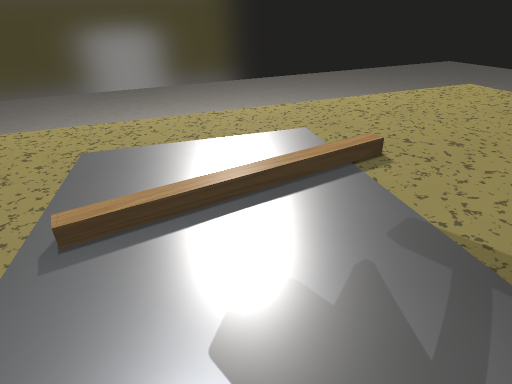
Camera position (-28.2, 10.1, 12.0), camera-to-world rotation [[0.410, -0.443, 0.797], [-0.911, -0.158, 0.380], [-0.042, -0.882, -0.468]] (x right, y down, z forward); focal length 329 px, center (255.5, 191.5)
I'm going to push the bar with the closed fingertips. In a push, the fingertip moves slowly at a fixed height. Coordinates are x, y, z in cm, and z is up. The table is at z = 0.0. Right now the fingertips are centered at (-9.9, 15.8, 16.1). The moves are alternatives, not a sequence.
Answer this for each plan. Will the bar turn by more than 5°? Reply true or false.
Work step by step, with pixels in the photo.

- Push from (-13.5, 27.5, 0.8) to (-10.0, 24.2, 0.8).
Center of mass: (250, 177)
Path: (125, 200) to (192, 186)
Looking along the push, its line passes 0.7 cm left of the center of mass.
The fingertip meets that side 83° from head-on, so it slides along it, and the force ends up near the center of mass.
Answer: false

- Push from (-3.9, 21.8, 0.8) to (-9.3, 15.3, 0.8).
Center of mass: (250, 177)
Path: (254, 160) to (307, 201)
Looking along the push, its line passes 1.7 cm left of the center of mass.
Pushing on the left turns it clockwise.
Answer: true

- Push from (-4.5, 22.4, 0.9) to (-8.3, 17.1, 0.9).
Center of mass: (250, 177)
Path: (245, 161) to (287, 190)
Looking along the push, its line passes 1.0 cm left of the center of mass.
Pushing on the left turns it clockwise.
Answer: true

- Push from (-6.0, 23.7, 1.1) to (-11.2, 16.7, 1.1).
Center of mass: (250, 177)
Path: (222, 163) to (278, 206)
Looking along the push, its line passes 1.0 cm right of the center of mass.
Pushing on the right turns it counterclockwise.
Answer: true

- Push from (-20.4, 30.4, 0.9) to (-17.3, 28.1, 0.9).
Center of mass: (250, 177)
Path: (1, 246) to (74, 225)
The line of the push goes through the center of mass.
That leaves almost no lever to turn it.
Answer: false
